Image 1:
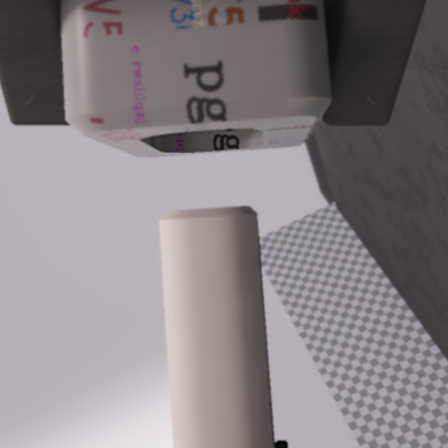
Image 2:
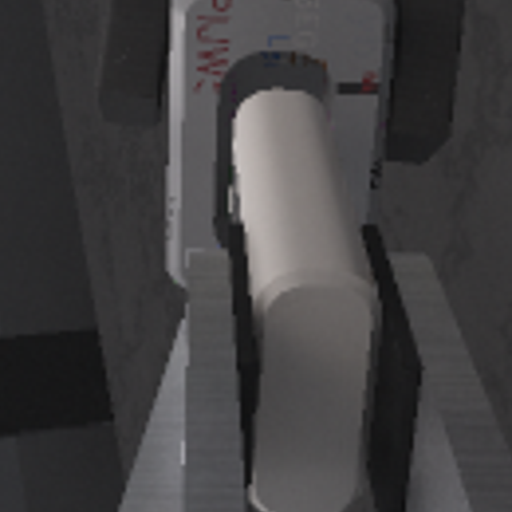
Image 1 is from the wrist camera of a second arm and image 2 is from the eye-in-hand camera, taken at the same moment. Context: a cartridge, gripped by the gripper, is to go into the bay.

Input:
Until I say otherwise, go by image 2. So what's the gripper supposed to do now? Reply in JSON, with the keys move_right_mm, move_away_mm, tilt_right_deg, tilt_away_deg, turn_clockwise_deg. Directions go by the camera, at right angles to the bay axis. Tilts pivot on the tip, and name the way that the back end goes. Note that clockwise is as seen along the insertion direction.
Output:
{"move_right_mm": 0.0, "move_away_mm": 0.0, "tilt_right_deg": 0, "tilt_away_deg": 0, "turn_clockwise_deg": 0}
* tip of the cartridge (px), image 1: [211, 208]
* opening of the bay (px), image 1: [207, 142]
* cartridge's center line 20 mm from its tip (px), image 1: [220, 337]
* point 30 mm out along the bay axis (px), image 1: [220, 333]
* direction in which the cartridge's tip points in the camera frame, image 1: [-0.07, -0.99, 0.12]
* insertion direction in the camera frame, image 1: [-0.07, -0.99, 0.12]
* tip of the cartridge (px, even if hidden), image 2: [276, 189]
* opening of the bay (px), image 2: [272, 162]
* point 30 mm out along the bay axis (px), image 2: [285, 246]
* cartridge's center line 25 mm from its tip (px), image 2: [288, 264]
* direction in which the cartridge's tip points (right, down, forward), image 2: [0.02, -0.44, 0.90]
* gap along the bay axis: 10.5 mm
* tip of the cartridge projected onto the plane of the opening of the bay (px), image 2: [272, 162]
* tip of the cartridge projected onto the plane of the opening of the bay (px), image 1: [207, 142]
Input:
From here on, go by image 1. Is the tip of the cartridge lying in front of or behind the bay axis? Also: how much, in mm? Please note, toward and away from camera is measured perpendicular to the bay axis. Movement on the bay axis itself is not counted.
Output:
0.0 mm
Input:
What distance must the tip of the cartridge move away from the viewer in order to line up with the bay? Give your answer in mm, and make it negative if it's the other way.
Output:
0.0
